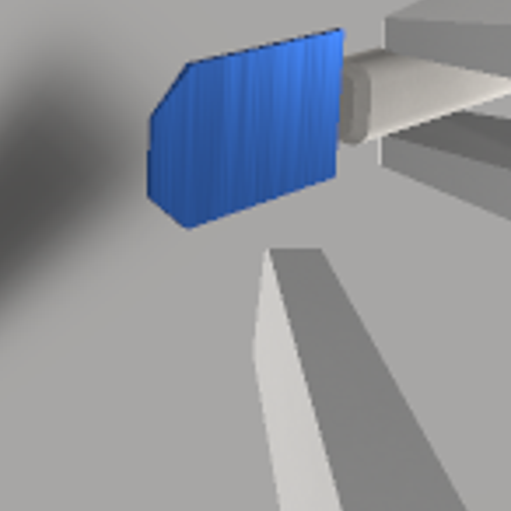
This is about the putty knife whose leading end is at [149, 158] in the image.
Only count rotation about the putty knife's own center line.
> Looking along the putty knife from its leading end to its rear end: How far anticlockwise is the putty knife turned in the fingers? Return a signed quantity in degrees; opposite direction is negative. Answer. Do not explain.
0
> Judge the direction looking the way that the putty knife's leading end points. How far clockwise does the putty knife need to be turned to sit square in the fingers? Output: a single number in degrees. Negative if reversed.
0
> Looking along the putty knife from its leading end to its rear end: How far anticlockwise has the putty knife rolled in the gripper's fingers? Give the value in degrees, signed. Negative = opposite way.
0
